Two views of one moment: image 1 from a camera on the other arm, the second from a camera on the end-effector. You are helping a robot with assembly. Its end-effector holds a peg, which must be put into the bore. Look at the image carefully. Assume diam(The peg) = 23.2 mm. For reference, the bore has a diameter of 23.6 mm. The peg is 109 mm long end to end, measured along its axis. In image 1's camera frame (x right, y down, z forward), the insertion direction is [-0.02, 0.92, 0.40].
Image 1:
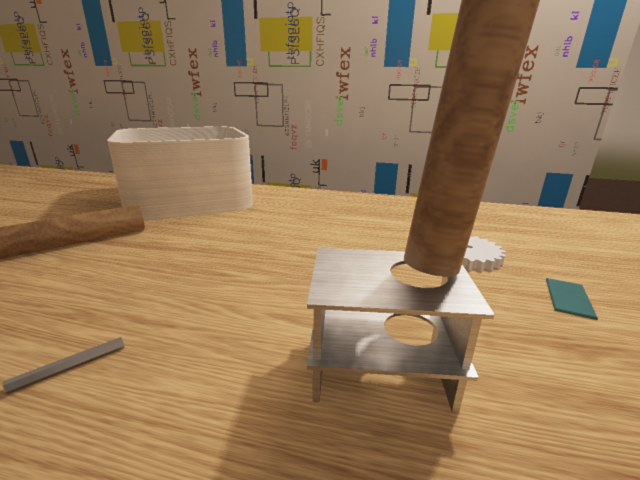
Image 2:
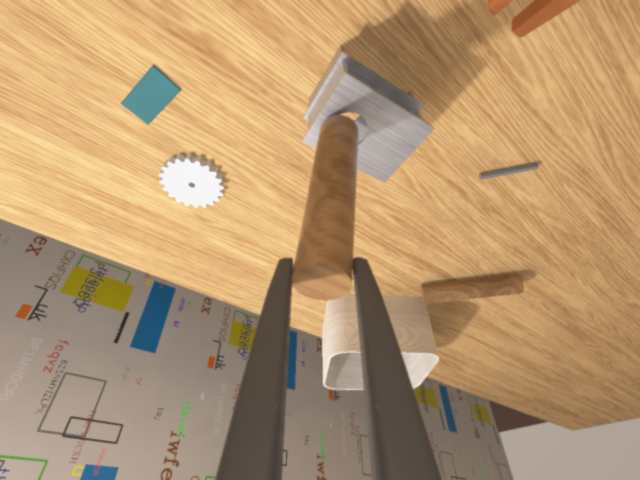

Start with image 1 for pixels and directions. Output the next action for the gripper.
Tilt the peg's tail end 5° left and 4° to the near side, pivoting on its leading end. Move the peg 4.3 mm left and 3.8 mm to the near side. Then guide it straight in.
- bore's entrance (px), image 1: (418, 272)
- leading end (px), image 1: (431, 263)
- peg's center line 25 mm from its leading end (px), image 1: (446, 206)
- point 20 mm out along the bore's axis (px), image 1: (425, 228)
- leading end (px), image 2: (338, 133)
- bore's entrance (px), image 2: (348, 131)
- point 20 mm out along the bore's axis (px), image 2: (350, 150)
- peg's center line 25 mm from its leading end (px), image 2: (336, 157)
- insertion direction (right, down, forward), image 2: [-0.01, -0.75, 0.67]
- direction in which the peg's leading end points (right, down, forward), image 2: [0.10, -0.73, 0.67]
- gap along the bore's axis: 3.3 mm
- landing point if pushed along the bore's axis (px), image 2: (338, 130)
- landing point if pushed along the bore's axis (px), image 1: (430, 270)
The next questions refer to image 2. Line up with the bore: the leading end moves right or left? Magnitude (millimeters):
right, 5.6 mm
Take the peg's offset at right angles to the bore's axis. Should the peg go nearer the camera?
No
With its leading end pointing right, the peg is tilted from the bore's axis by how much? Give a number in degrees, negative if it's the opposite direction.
+6
